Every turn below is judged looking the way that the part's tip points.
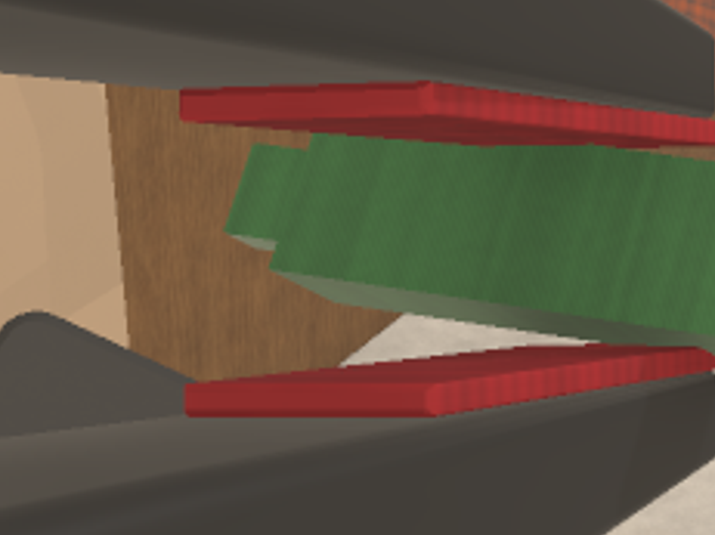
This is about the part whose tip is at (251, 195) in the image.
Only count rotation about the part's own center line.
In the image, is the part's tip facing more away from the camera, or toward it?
away

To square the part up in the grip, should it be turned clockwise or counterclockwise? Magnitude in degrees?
counterclockwise, 17°
